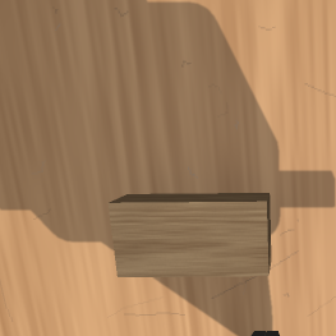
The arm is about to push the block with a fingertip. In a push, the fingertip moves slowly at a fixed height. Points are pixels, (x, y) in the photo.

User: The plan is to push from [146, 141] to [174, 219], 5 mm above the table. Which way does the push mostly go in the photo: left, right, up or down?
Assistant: down

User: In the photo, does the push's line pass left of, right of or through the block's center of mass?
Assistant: Left of it

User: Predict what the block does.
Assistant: It slides, and turns counterclockwise by about 10° (seen from above).
